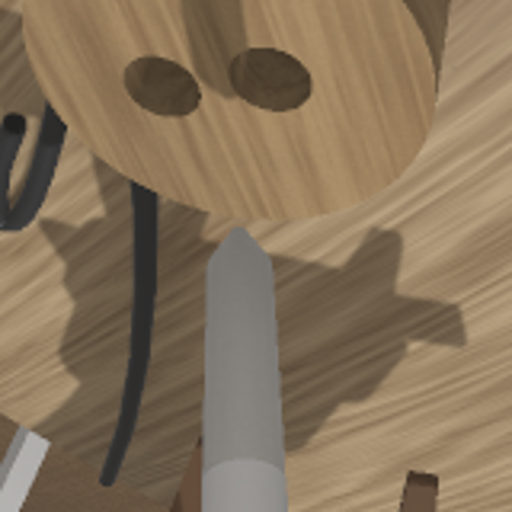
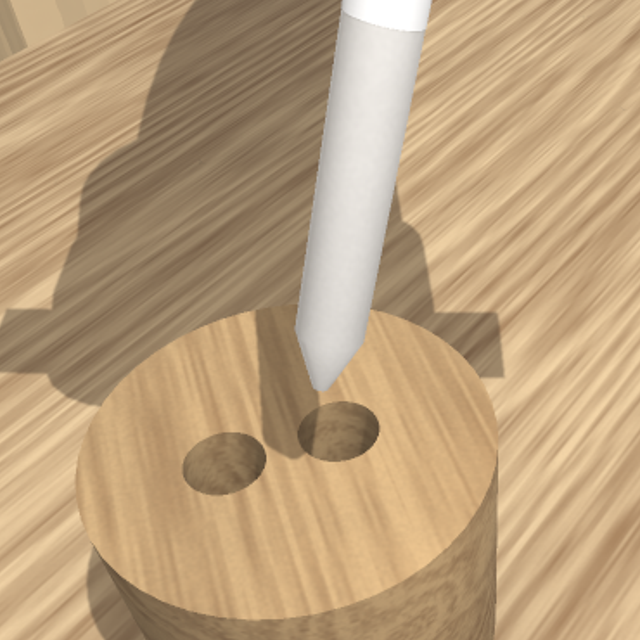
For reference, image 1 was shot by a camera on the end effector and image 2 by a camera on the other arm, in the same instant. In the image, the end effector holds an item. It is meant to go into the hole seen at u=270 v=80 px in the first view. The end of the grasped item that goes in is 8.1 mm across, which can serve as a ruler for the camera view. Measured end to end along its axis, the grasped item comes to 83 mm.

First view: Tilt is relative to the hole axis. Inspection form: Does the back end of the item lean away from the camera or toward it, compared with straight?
The back end leans 16.3° toward the camera.
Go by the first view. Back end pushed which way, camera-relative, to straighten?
Away from the camera.
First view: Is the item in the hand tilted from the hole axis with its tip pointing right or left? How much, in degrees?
12.1° left
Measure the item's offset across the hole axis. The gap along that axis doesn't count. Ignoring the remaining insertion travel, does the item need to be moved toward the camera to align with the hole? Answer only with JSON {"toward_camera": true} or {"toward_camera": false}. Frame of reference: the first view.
{"toward_camera": true}
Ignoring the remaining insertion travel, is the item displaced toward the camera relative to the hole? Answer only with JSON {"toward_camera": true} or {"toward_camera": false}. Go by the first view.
{"toward_camera": false}
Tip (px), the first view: [239, 232]
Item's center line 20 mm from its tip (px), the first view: [241, 339]
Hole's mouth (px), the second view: [338, 430]
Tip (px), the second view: [320, 386]
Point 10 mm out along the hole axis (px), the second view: [329, 380]
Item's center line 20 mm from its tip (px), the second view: [347, 229]
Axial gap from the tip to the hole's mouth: 18.9 mm
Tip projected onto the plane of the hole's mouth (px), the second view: [339, 486]
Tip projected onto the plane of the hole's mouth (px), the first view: [273, 133]
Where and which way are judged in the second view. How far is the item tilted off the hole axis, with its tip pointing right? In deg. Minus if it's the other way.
-17.4
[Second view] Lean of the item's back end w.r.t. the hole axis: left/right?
Right
